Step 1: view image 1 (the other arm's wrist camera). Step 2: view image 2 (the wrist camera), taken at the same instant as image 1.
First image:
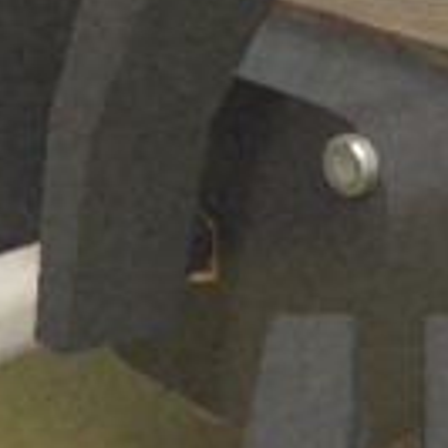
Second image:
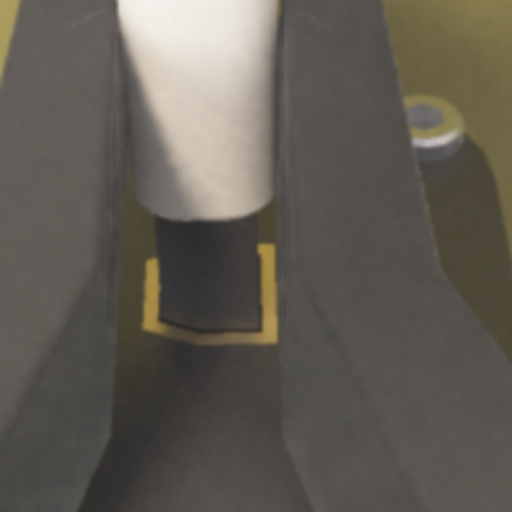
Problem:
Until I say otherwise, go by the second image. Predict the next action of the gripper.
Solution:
It's lined up and straight, so guide it straight in.

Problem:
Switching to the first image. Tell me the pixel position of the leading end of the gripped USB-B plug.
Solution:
[190, 240]

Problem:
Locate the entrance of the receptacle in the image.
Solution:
[191, 241]

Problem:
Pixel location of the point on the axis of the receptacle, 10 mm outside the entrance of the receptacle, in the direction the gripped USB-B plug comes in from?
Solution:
[132, 262]

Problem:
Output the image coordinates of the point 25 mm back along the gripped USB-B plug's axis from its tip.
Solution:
[34, 295]

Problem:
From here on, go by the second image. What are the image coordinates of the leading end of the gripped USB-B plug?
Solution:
[210, 293]

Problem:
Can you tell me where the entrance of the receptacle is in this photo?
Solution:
[210, 293]

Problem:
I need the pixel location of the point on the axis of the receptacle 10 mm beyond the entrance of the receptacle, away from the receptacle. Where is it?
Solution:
[206, 193]

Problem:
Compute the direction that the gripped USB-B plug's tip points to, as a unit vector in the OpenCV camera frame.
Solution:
[0.03, 0.79, 0.62]

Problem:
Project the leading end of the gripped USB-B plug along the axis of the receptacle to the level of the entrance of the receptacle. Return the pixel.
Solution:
[210, 295]

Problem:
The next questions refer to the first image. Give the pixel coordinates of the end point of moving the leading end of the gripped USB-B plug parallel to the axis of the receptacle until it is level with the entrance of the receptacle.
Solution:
[191, 240]
